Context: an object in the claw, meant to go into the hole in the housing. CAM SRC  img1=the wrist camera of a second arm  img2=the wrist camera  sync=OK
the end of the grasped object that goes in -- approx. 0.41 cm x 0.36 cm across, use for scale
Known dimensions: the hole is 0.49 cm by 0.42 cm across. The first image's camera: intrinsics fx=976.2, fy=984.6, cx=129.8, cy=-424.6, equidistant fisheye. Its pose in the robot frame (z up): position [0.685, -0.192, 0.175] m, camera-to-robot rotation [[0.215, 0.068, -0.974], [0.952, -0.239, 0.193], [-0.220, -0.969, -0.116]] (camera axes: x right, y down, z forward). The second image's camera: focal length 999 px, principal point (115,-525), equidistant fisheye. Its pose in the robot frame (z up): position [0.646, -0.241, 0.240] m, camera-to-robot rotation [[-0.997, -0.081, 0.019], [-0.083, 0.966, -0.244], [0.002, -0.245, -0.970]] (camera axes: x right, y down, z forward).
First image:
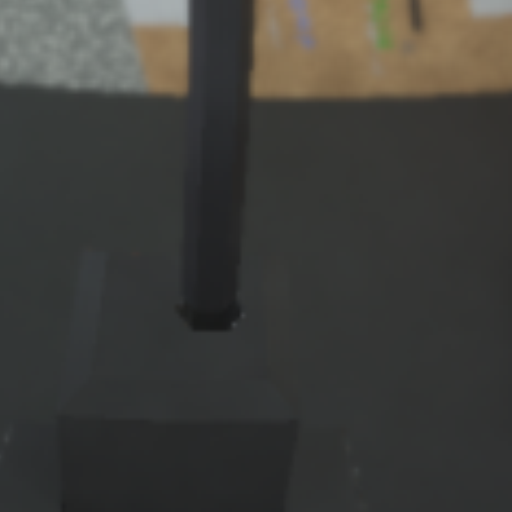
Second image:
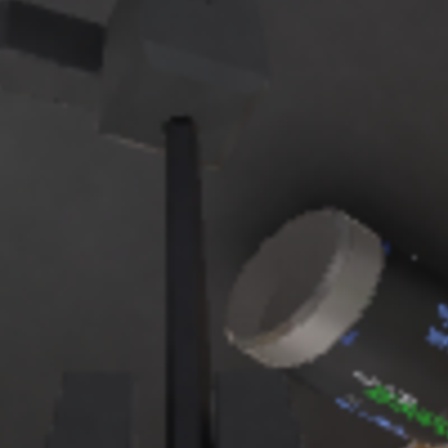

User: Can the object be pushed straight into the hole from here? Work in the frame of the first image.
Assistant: Yes. It's lined up and straight, so slide it straight in.
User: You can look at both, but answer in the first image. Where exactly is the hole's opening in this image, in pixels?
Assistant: (211,309)
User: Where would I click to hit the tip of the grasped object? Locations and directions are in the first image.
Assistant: (208,296)
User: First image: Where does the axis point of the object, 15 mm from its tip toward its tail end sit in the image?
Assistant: (216,148)
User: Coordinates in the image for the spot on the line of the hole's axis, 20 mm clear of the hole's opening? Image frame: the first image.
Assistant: (221,108)
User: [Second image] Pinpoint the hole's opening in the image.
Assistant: (179,129)
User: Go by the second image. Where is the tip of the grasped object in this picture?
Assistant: (181,135)
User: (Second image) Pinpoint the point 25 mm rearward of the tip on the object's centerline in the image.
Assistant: (185,262)
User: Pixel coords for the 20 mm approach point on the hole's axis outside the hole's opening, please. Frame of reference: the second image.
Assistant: (181,226)
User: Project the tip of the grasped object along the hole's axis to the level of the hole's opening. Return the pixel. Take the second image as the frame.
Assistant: (181,129)
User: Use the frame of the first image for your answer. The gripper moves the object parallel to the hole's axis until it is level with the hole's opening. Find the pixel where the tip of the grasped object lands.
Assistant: (208,307)
